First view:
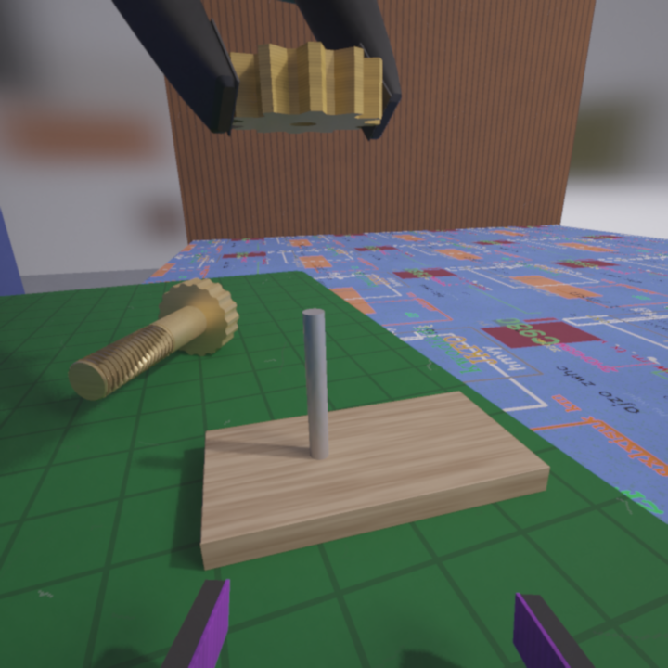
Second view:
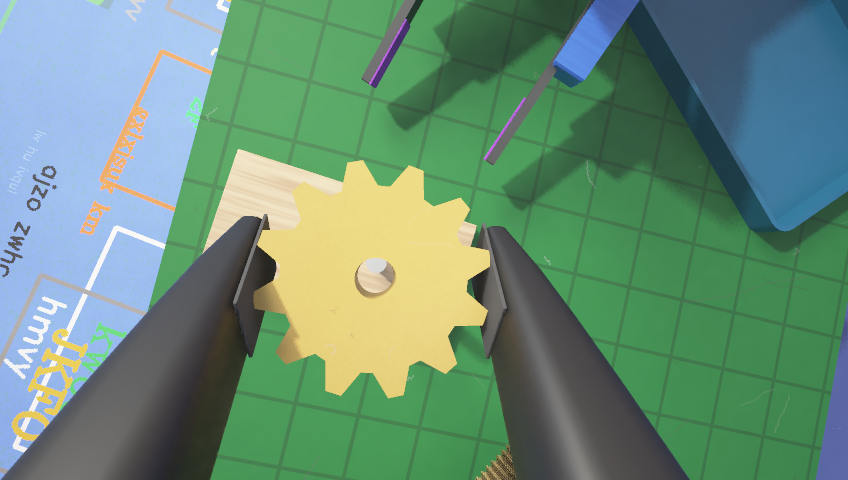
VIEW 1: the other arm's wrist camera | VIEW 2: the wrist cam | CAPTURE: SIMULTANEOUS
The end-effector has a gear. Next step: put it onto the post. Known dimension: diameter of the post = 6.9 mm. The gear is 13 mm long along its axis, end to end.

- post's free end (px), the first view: (313, 311)
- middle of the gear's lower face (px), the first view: (303, 124)
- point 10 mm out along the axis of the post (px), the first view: (312, 280)
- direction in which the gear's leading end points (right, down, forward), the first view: [0.02, 0.94, 0.34]
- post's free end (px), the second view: (376, 262)
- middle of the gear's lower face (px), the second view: (375, 275)
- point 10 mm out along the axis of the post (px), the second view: (376, 263)
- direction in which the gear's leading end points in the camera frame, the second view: [-0.11, 0.03, 0.99]
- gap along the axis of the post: 54 mm
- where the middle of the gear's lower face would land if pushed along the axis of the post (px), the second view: (375, 266)
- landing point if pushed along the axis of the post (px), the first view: (311, 310)
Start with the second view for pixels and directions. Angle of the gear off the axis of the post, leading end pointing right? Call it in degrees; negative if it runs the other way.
0
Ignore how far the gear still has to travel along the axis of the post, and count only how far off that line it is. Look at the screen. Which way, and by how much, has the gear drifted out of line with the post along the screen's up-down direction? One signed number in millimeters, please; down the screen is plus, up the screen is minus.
+1 mm
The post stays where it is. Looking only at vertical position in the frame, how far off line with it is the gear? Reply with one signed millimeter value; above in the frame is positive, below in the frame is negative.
-1 mm
